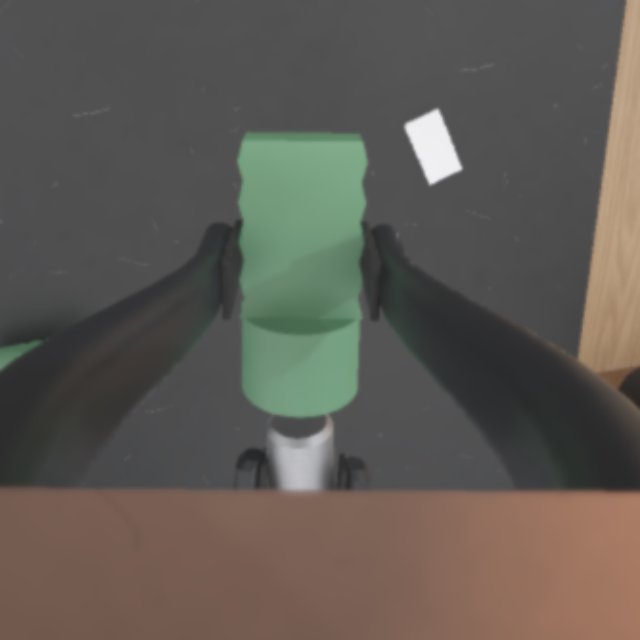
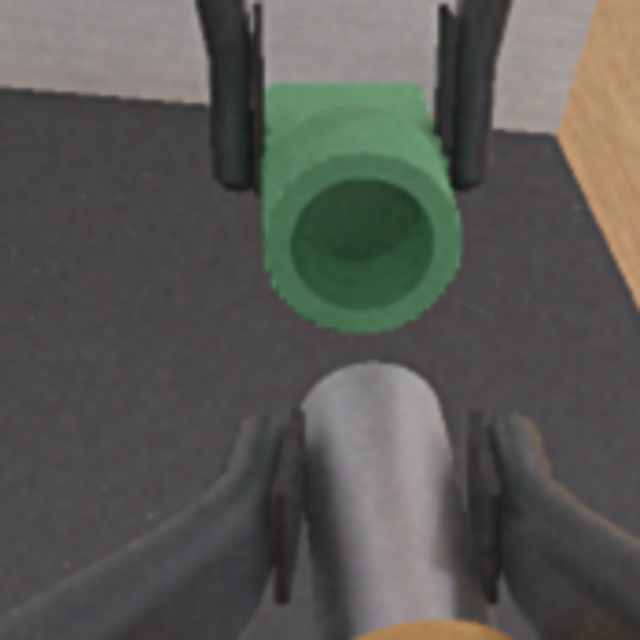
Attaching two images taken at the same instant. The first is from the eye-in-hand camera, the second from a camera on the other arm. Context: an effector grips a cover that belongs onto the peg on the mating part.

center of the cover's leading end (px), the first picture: (300,385)
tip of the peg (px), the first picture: (299,420)
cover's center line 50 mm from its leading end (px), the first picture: (302,150)
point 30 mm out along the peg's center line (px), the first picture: (294,305)
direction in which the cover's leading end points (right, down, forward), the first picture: [-0.01, 0.97, 0.25]
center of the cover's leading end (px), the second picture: (362,245)
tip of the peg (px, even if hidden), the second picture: (368,416)
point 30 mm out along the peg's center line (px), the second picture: (345,287)
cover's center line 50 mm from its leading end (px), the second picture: (344,115)
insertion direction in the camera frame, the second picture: [0.11, 0.49, -0.87]
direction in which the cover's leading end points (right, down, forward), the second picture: [0.07, 0.43, -0.90]
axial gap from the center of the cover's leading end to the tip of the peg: 17.9 mm
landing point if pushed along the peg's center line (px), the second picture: (378,321)
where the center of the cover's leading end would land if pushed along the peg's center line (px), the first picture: (302,456)
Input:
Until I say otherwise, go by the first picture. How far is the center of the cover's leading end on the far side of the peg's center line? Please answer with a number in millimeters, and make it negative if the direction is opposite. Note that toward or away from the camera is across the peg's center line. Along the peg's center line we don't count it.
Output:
-12.3
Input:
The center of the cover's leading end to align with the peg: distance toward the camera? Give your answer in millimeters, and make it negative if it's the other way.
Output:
-12.3
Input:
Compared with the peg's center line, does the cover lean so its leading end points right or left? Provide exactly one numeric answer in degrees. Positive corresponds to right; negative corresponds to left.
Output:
-2
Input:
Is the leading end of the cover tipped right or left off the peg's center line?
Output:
left
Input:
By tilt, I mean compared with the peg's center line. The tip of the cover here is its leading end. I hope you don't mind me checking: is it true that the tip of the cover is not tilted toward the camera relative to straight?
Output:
No
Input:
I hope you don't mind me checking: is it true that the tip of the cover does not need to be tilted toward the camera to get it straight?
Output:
Yes
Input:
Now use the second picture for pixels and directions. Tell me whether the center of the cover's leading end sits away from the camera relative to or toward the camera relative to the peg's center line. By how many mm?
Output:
toward, 11.9 mm
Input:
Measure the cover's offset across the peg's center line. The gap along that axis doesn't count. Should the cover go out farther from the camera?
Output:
Yes
